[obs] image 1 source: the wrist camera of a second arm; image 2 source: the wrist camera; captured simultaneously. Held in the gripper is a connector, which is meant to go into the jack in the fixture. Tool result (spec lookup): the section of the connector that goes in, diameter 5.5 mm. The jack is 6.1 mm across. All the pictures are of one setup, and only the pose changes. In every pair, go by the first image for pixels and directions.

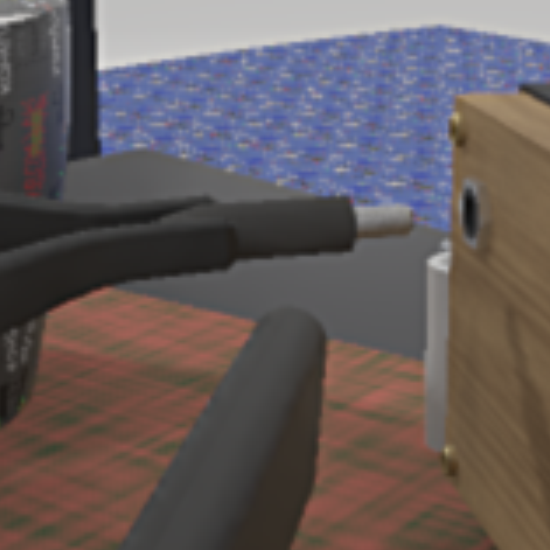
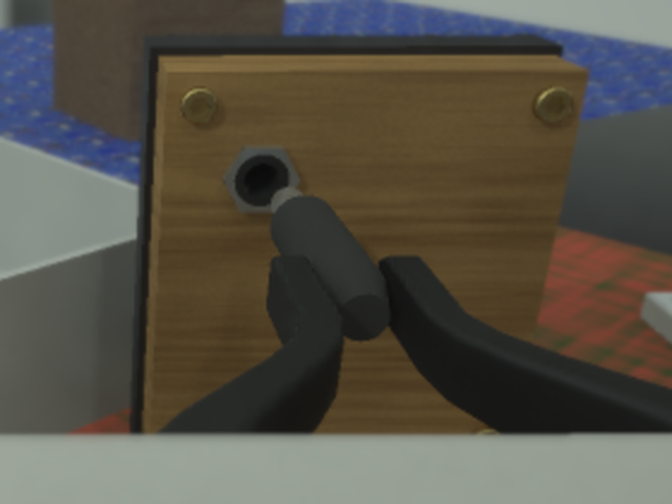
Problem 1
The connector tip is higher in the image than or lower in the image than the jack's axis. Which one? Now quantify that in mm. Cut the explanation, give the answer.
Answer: 0 mm

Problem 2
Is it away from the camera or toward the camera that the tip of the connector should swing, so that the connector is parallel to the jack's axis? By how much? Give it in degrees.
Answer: 0 degrees
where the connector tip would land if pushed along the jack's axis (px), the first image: (473, 216)
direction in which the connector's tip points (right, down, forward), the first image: [0.94, -0.10, 0.33]
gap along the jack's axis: 11 mm

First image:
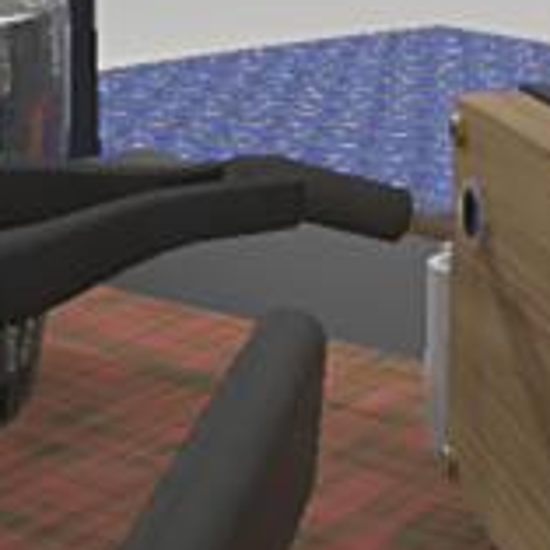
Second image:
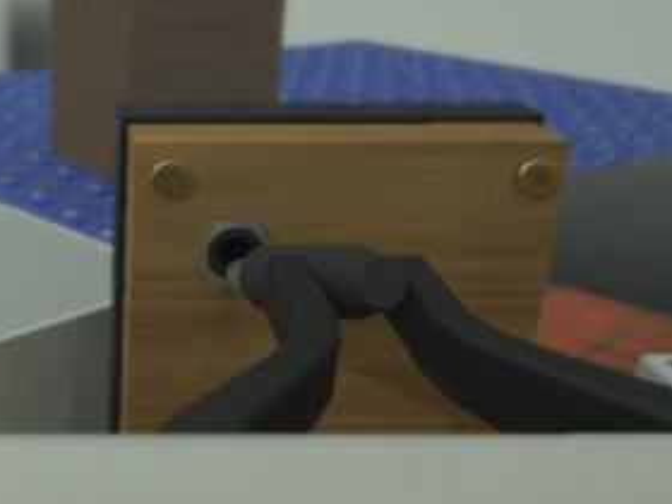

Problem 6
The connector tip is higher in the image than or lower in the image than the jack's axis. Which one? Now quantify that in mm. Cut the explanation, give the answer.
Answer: lower, 2 mm

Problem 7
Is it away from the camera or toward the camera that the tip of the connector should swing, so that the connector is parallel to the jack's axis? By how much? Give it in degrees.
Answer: toward, 18 degrees
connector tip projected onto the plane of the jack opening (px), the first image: (470, 227)
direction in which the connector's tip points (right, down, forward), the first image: [0.78, 0.12, 0.62]
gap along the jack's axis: 4 mm
